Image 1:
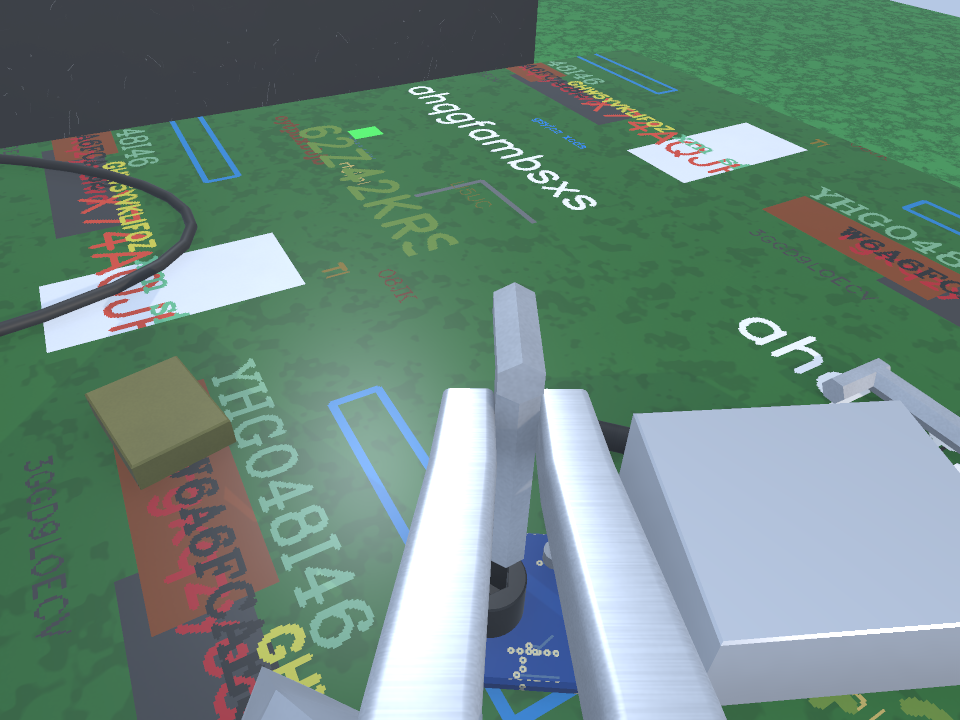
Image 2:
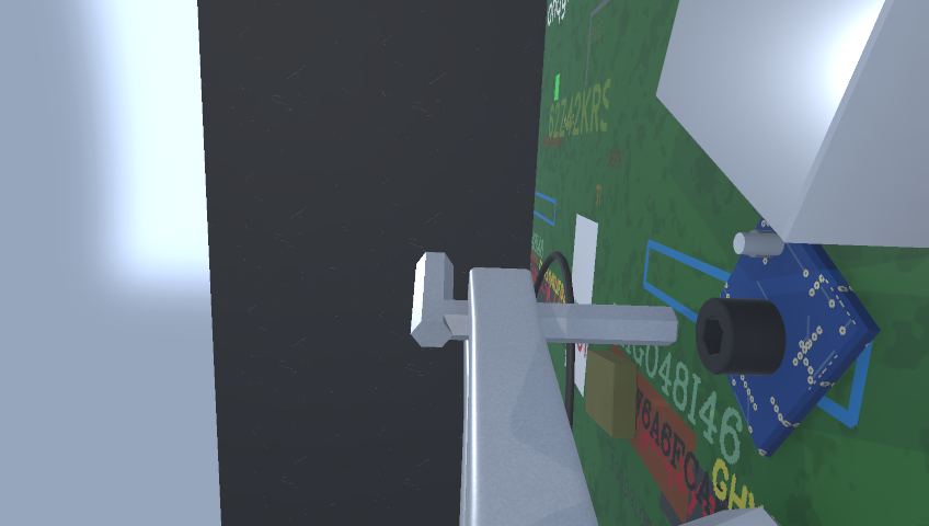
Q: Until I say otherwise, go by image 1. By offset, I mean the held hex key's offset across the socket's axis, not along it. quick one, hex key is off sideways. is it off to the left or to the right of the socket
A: to the right

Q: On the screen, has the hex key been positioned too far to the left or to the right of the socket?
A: It has been positioned too far to the right.

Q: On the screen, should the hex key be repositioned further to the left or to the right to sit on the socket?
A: It should be repositioned further to the left.

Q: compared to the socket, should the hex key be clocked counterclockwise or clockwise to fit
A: clockwise

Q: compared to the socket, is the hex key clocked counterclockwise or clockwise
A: counterclockwise

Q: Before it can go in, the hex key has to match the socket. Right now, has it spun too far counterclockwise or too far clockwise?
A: counterclockwise
